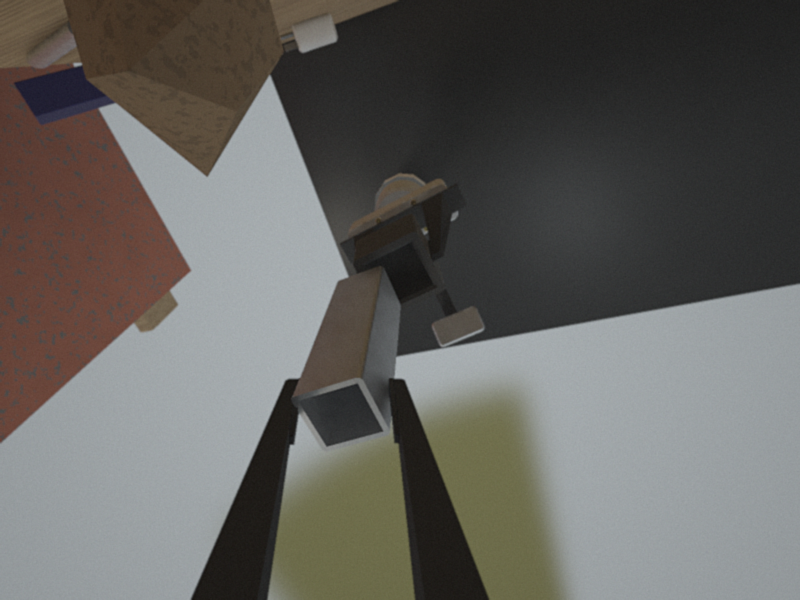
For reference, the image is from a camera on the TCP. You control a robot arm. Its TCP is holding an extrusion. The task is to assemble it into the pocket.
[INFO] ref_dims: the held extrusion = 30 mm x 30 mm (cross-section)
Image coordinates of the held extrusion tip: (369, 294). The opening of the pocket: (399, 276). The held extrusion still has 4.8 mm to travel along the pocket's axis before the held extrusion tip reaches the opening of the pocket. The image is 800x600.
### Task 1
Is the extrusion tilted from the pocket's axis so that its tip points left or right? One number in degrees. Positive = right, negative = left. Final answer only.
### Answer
+4.1

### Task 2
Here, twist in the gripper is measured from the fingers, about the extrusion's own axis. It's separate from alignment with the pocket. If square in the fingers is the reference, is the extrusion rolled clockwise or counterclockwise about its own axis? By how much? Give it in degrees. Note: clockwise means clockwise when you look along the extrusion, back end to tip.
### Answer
counterclockwise, 25.8 degrees

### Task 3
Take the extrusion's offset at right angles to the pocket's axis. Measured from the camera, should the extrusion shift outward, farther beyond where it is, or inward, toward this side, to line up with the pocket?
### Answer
Inward

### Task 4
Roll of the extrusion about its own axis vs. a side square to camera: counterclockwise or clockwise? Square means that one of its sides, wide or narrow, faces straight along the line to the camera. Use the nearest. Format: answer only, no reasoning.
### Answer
counterclockwise

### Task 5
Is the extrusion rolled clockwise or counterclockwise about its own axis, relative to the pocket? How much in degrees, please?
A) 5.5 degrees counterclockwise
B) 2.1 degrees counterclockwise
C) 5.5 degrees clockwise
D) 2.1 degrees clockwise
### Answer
C

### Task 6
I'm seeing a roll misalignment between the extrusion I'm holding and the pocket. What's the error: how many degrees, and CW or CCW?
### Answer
5.5° CW

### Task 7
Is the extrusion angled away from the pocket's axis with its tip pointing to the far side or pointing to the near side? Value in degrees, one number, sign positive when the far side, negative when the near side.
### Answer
+0.7
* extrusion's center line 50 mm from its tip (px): (358, 339)
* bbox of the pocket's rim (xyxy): [364, 243, 434, 306]
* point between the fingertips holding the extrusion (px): (346, 382)
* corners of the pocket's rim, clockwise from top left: (364, 266), (411, 243), (434, 285), (389, 306)
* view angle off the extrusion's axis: 27.3 degrees
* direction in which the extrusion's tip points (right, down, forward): [0.05, -0.46, 0.89]
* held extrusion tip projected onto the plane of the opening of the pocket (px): (369, 291)
